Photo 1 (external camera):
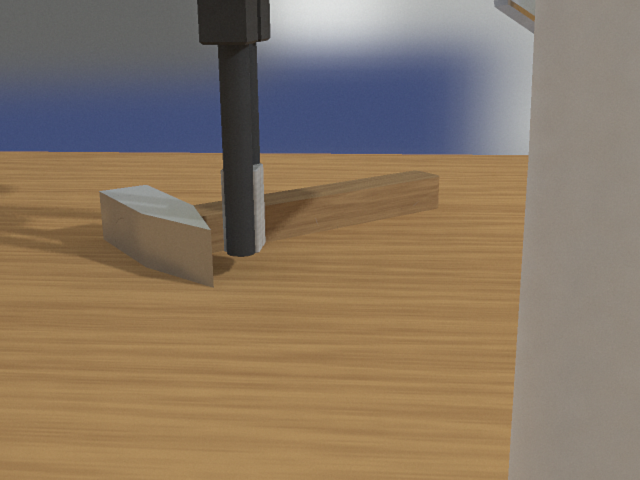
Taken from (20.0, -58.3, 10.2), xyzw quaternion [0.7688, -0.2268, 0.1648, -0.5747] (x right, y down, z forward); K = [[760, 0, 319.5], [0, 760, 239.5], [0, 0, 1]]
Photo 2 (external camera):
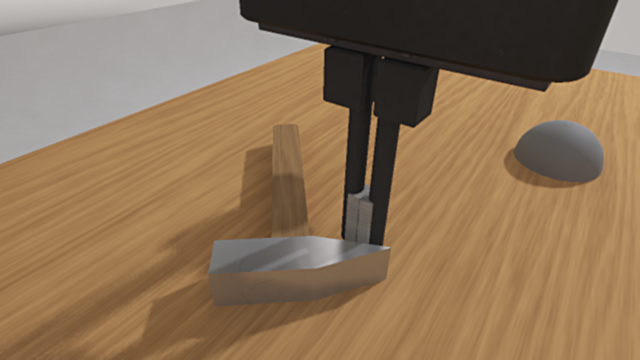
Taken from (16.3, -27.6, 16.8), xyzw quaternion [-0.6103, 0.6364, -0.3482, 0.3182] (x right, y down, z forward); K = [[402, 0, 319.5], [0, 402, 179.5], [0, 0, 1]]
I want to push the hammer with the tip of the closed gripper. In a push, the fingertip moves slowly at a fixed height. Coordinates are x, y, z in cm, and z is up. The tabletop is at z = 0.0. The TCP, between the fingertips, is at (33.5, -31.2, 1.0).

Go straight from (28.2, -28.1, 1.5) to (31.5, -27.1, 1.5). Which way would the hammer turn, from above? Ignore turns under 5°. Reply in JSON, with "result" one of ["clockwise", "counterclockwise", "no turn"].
{"result": "no turn"}
